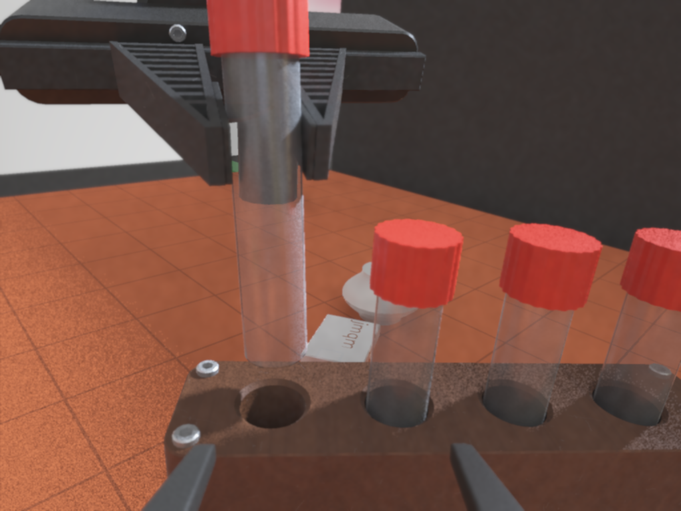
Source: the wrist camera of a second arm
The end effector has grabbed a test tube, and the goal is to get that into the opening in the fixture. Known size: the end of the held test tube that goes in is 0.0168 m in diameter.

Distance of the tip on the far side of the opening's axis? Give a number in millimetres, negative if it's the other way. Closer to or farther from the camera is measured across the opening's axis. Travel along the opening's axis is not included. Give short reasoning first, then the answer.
Tip at [276, 353], opening at [273, 401]
Gap along the axis ≈ 12.0 mm
Pushed straight in, it lands at [275, 389]
Its miss has a component of 11.5 px further from the camera
Scale that way ≈ 2.36 px/mm
Offset = 11.5 / 2.36 = 4.9 mm
Answer: 4.9
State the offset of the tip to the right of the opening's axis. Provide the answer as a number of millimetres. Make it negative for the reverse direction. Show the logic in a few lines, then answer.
Tip at [276, 353], opening at [273, 401]
Gap along the axis ≈ 12.0 mm
Pushed straight in, it lands at [275, 389]
Its miss has a component of 2.7 px to the right
Scale that way ≈ 3.67 px/mm
Offset = 2.7 / 3.67 = 0.7 mm
Answer: 0.7
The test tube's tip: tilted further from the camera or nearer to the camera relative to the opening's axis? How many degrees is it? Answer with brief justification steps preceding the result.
Tip at [276, 353]
50 mm back along its center line: [266, 167]
If it were straight, that would be at [278, 168]
The difference has a component of 2.1 px further from the camera
At about 0.85 px/mm, that's 2.1 / 0.85 = 2.5 mm
Its top leans asin(2.5 / 50) = 3° that way, so its tip points nearer to the camera
Answer: 3° nearer
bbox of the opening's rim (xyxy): [239, 381, 305, 424]
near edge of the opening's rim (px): [272, 424]
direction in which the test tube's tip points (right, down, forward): [0.00, 0.94, 0.33]
